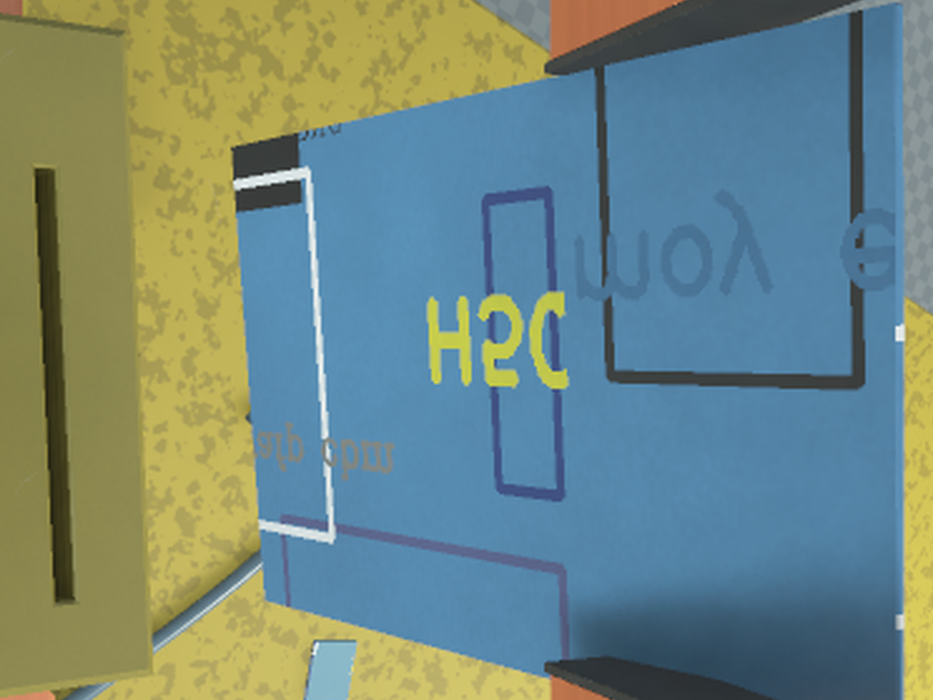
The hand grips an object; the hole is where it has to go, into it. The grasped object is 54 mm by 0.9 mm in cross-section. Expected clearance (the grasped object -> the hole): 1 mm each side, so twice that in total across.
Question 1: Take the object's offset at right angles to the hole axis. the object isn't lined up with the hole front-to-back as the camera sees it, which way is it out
back, away from the camera

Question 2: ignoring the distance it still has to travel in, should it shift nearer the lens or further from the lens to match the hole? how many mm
nearer the lens, 13.8 mm

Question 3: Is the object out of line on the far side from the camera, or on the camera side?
On the far side from the camera, 13.8 mm.

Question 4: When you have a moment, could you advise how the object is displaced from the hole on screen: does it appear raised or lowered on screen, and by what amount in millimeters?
Lowered, 1.6 mm

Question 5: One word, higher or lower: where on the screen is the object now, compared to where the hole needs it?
lower

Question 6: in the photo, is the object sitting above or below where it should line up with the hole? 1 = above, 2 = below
2

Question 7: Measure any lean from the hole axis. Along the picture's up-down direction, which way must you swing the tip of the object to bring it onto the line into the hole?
Downward

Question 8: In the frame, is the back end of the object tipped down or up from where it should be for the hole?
down

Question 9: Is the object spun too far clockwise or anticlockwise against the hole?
anticlockwise

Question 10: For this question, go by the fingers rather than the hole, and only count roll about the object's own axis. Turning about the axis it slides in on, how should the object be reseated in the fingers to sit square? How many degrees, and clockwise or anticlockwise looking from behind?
4.7 degrees clockwise
